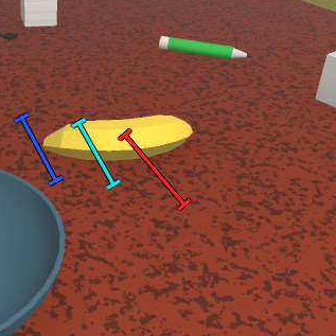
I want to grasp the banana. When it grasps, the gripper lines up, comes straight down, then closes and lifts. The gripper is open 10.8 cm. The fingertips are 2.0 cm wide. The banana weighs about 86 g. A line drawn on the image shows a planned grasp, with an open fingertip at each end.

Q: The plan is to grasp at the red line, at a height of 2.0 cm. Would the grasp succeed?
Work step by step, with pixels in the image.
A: Open fingertips: [124, 134] and [184, 204]
Way in: a finger hits the banana at [128, 123].
Answer: No
